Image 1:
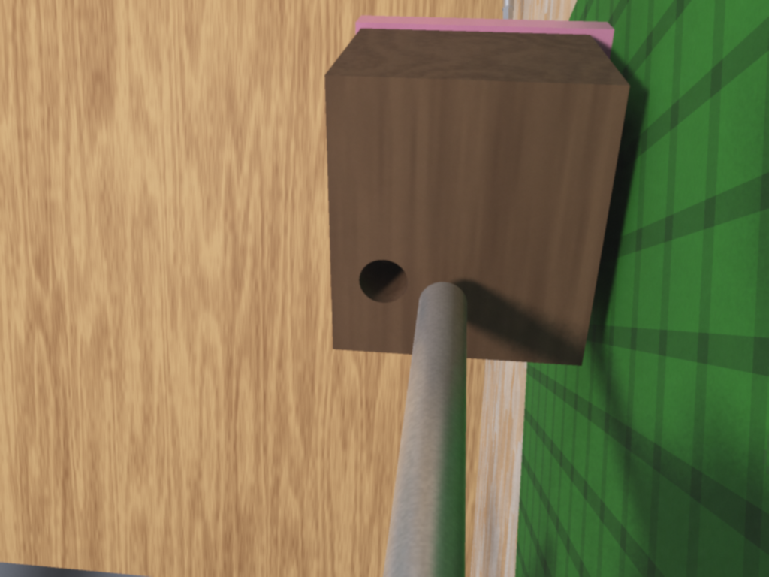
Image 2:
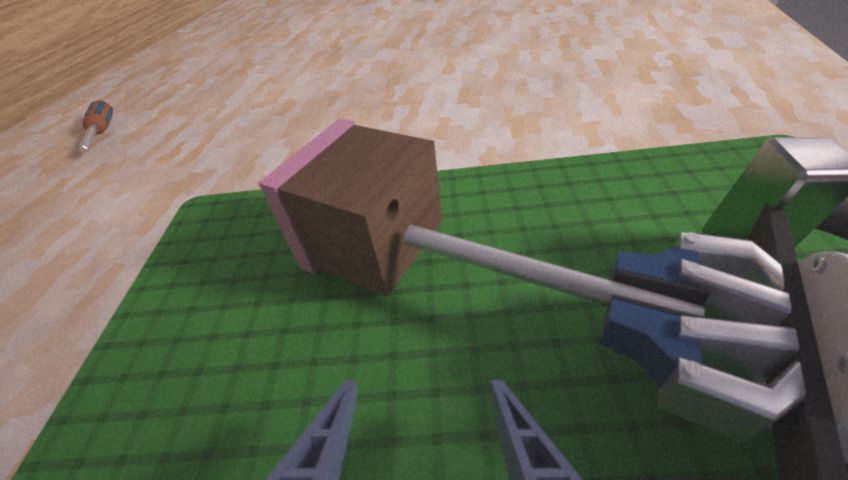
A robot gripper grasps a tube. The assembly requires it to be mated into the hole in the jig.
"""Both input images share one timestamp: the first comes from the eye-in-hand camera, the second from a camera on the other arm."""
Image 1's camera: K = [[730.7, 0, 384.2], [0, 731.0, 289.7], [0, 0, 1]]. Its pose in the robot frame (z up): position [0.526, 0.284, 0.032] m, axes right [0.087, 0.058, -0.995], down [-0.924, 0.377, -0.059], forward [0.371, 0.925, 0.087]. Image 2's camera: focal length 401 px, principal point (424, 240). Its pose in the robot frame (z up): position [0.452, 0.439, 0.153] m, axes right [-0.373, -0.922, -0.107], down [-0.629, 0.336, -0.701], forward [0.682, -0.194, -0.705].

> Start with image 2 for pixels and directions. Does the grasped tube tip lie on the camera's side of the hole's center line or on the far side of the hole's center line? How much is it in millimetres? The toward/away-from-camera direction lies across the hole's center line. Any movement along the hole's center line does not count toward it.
Far side, 8.6 mm

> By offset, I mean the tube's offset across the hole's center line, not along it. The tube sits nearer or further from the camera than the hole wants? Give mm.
Further, 8.6 mm.

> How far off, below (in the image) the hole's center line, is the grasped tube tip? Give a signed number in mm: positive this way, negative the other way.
8.0

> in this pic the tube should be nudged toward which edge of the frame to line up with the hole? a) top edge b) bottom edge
a

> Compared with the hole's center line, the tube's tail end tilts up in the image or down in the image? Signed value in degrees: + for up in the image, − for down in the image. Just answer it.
1

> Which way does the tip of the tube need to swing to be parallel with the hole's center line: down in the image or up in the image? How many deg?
Up, 1 deg

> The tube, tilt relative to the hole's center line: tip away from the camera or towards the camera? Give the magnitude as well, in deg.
Towards, 1 deg
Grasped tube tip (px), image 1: (442, 303)
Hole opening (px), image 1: (383, 281)
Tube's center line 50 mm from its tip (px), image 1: (429, 492)
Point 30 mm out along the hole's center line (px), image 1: (363, 371)
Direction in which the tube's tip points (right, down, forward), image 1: [0.10, -0.46, 0.88]
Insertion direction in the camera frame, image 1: [0.10, -0.48, 0.87]
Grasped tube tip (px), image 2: (409, 234)
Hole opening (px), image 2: (392, 210)
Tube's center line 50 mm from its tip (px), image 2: (522, 267)
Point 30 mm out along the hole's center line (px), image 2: (457, 229)
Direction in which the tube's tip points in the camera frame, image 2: [-0.88, -0.26, 0.39]
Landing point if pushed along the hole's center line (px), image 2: (396, 230)
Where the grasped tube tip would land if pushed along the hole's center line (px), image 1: (444, 287)
